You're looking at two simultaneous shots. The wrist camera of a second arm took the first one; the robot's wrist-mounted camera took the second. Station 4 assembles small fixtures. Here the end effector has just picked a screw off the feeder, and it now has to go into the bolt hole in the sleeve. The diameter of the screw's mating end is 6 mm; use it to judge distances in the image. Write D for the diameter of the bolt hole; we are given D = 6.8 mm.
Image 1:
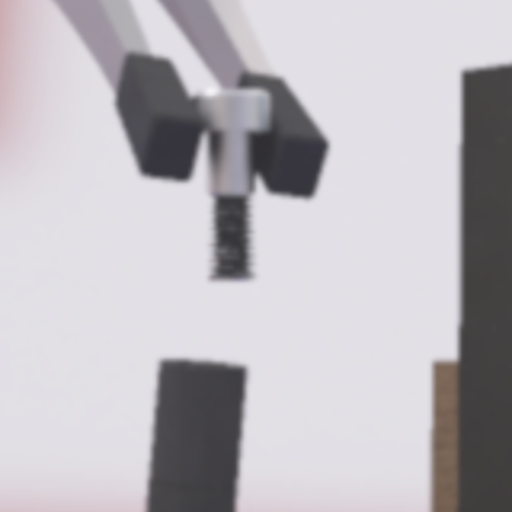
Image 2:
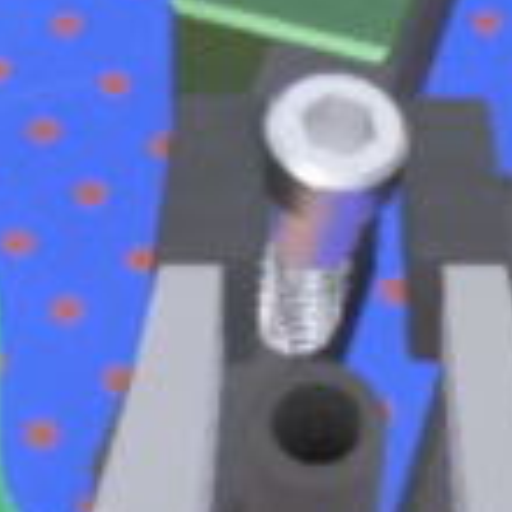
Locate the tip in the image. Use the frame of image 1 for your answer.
(232, 280)
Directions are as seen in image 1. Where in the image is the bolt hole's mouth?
(203, 363)
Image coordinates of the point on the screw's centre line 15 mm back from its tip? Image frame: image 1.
(231, 152)
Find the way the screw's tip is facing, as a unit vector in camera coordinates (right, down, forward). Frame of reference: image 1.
[0.01, 1.00, -0.04]
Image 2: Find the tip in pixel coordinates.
(294, 319)
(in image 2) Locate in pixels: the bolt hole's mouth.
(317, 423)
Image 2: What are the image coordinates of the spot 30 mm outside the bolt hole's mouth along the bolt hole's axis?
(330, 179)
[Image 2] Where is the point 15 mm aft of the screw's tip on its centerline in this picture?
(323, 191)
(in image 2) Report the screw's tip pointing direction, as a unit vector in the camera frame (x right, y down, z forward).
[-0.14, 0.72, 0.68]
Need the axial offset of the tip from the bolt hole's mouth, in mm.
10.0
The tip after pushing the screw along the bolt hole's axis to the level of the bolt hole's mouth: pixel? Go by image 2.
(291, 394)
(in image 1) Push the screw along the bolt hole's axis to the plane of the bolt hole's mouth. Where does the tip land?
(225, 366)
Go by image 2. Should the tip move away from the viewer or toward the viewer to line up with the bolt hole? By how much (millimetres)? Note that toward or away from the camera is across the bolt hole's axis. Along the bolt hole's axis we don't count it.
2.3 mm toward
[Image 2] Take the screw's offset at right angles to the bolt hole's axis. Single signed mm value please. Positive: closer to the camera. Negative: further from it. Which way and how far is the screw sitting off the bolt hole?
-2.3
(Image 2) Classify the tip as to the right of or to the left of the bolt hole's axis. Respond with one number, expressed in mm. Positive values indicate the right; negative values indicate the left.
-2.0
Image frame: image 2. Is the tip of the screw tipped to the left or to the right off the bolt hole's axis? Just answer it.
left
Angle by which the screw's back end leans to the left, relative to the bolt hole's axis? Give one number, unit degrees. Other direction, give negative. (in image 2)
-6
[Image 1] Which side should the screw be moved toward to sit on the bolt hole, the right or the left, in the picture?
left
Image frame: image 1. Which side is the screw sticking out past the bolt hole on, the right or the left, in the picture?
right
